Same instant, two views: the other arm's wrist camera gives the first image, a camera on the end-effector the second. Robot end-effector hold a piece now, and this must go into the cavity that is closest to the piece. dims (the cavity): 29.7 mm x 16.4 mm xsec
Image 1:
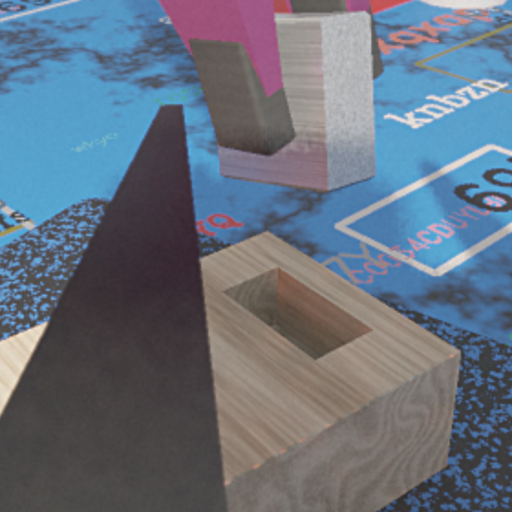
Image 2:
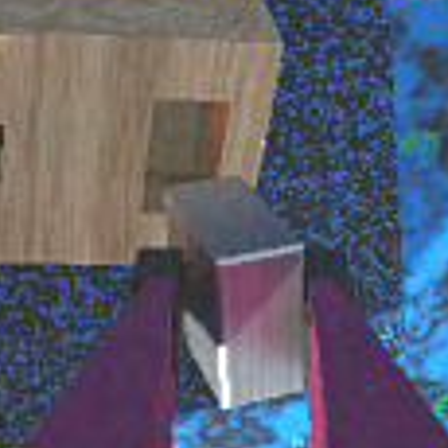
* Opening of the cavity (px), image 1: x=295, y=310
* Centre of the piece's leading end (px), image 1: x=295, y=178
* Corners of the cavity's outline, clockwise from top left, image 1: x=221, y=291, x=277, y=266, x=373, y=330, x=315, y=360
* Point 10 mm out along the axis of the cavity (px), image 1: x=296, y=270
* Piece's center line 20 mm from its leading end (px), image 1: x=290, y=79
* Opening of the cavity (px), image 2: x=184, y=159
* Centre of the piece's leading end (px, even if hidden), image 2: x=205, y=247
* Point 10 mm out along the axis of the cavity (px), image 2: x=190, y=186
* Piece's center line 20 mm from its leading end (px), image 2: x=238, y=295
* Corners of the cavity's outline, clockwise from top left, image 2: x=153, y=98, x=231, y=101, x=212, y=215, x=140, y=213
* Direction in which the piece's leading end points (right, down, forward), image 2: [-0.32, -0.43, 0.85]
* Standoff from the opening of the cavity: 31 mm
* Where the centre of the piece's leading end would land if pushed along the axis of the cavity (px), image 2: x=184, y=155
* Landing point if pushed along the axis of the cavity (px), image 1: x=291, y=307
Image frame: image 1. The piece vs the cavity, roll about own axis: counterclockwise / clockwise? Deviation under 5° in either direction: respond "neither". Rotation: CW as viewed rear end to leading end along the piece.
Counterclockwise
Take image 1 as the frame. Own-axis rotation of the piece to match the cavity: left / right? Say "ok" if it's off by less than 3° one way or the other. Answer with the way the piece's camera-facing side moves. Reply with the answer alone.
Left
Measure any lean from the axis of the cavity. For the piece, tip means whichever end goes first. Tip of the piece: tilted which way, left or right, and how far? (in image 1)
5° to the right
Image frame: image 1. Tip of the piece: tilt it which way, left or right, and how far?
5° to the left
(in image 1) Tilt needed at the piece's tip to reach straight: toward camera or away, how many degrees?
Away, 15°
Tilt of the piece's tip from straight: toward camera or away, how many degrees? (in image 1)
Toward, 15°
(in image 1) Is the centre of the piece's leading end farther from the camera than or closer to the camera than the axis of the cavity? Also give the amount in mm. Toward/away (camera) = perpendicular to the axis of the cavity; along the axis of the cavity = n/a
1 mm farther
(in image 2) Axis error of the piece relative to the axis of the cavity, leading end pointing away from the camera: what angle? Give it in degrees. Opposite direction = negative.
+12
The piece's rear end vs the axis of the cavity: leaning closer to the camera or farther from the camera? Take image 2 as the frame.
Closer
